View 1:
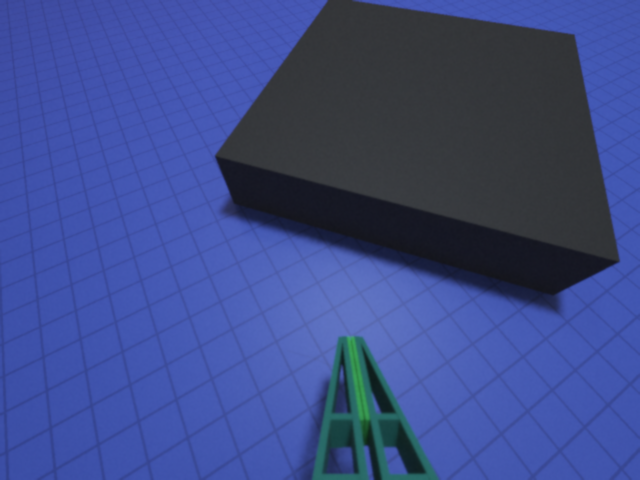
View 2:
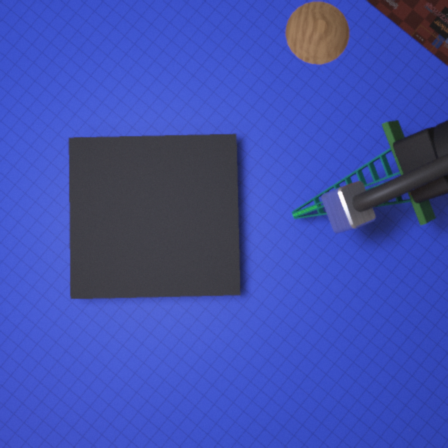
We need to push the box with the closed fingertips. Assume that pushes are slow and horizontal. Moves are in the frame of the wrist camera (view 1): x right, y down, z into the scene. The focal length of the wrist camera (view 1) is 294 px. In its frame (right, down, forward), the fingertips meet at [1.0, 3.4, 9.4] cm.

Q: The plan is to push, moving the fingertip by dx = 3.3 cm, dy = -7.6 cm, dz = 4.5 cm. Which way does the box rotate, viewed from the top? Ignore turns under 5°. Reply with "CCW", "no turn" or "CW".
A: no turn

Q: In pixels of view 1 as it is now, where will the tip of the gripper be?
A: [409, 151]

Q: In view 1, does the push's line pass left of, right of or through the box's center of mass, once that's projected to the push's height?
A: Through it

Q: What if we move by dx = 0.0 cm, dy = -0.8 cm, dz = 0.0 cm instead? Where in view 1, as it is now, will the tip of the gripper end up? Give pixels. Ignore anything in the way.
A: [350, 321]

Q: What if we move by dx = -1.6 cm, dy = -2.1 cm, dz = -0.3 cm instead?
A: [300, 282]

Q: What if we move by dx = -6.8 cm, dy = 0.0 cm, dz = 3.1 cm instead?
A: [181, 320]

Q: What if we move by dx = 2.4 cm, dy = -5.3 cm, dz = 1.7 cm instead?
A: [410, 189]
